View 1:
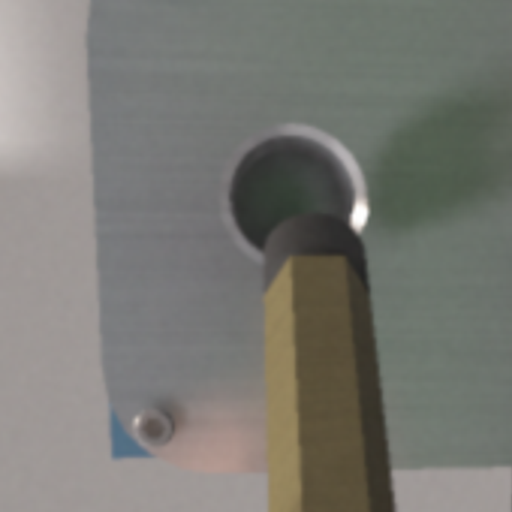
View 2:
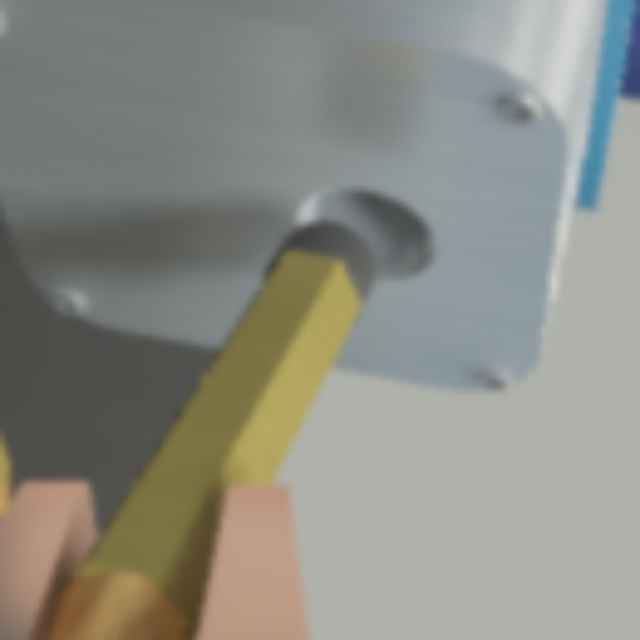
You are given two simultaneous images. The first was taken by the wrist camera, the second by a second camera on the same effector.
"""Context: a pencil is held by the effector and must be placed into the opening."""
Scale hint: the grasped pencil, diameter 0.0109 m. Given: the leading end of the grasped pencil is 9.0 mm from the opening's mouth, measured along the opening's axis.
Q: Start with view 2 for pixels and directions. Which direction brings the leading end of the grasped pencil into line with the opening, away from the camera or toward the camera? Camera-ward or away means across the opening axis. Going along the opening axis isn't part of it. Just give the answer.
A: Away
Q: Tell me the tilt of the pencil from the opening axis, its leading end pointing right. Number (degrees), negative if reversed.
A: 5
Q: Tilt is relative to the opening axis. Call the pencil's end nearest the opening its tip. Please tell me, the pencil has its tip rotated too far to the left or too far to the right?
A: Too far to the right.
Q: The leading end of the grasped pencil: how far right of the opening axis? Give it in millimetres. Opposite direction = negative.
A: -3
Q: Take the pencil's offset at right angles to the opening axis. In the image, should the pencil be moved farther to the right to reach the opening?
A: Yes
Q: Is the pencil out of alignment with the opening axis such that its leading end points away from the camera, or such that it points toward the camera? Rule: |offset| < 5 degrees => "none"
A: Away
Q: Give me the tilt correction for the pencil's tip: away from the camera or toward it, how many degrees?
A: Toward the camera, 29°
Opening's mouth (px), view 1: (293, 199)
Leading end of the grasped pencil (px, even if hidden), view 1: (314, 253)
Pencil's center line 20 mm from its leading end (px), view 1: (321, 355)
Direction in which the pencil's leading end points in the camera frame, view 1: [-0.16, -0.63, 0.76]
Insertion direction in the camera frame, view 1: [-0.19, -0.17, 0.97]
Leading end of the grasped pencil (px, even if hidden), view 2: (329, 263)
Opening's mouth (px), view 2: (366, 236)
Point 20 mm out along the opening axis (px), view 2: (325, 379)
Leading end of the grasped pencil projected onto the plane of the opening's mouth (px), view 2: (348, 200)
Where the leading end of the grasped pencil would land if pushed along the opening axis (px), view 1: (312, 252)
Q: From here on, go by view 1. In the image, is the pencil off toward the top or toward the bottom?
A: Bottom
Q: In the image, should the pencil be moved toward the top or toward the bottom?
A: Top
